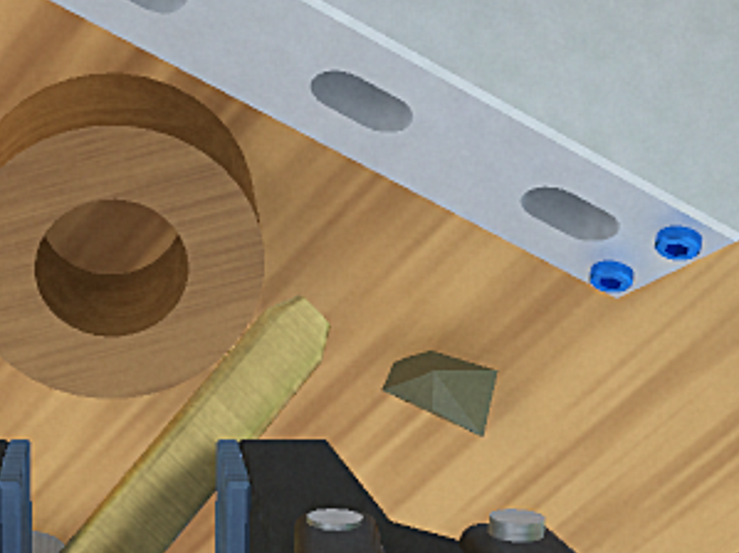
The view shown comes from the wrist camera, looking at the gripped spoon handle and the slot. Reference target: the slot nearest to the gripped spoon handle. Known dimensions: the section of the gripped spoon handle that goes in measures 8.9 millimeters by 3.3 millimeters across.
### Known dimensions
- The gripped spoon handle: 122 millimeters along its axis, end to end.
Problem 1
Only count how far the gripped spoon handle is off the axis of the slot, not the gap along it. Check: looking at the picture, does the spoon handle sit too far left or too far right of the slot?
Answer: Too far right

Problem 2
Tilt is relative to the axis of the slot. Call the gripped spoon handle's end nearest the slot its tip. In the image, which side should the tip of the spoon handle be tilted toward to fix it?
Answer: Left

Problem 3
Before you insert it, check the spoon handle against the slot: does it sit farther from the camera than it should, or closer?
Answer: Closer

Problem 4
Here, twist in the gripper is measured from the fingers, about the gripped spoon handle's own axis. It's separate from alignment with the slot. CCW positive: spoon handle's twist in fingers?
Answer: -25.3°
